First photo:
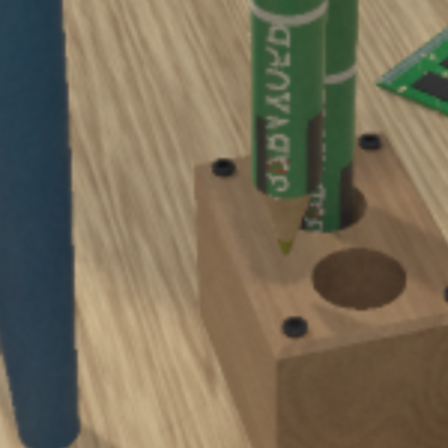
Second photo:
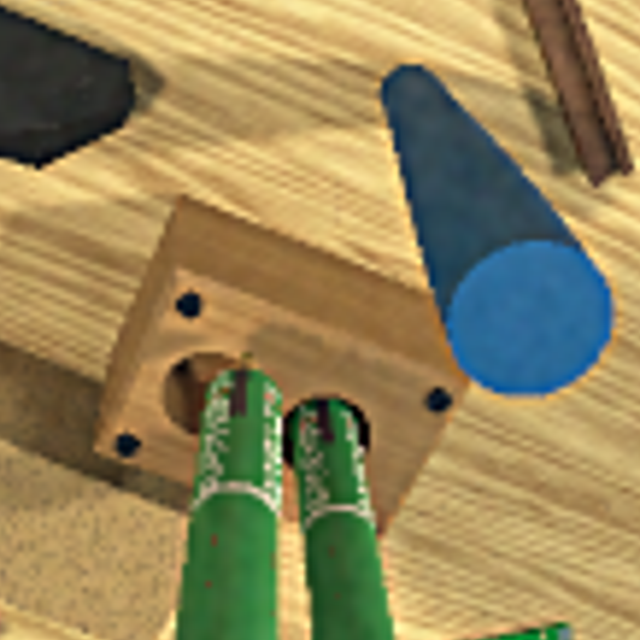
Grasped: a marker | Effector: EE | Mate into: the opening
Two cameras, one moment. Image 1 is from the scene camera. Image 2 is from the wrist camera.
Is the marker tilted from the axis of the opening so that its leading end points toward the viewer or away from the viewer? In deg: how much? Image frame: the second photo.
Away, 2°
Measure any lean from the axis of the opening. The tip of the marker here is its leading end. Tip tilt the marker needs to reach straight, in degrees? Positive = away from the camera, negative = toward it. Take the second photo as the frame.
-2°
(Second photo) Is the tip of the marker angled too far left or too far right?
Too far right
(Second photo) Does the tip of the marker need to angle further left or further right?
Further left
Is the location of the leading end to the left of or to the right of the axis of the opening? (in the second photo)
Right
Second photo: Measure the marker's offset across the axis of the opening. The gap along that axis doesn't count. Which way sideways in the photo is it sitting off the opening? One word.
right
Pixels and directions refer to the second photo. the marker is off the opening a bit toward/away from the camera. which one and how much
toward, 13.2 mm
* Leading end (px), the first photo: (285, 253)
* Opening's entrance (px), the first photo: (359, 278)
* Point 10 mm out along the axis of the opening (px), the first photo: (360, 240)
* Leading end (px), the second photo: (247, 355)
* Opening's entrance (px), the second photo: (209, 395)
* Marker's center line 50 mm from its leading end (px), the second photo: (237, 485)
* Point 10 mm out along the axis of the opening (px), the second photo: (209, 419)
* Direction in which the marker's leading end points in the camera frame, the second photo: [0.05, -0.44, 0.90]
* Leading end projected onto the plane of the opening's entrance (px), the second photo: (246, 335)
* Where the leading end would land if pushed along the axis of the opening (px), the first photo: (285, 287)
